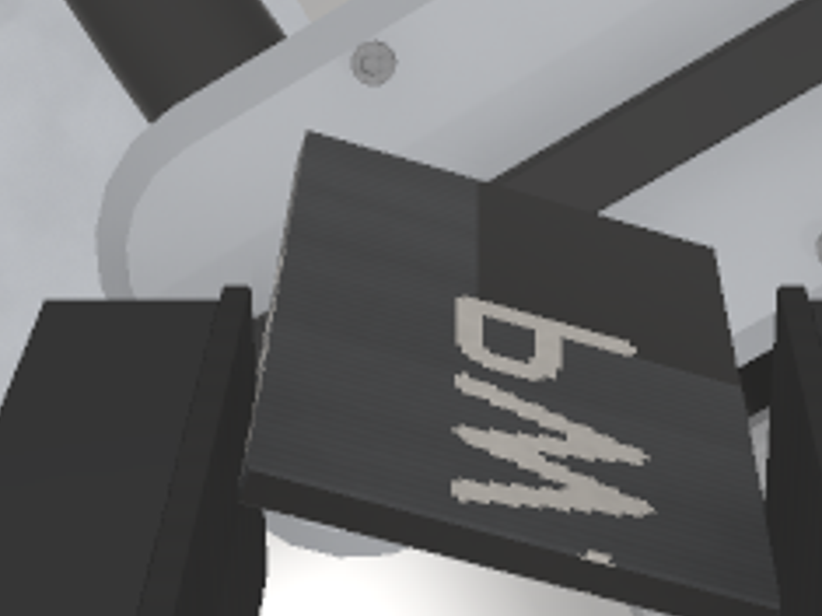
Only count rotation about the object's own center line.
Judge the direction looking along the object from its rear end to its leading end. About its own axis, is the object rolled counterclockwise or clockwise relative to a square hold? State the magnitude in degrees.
18° clockwise
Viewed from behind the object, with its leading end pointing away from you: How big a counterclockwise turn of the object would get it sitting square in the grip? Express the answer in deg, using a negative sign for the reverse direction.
18
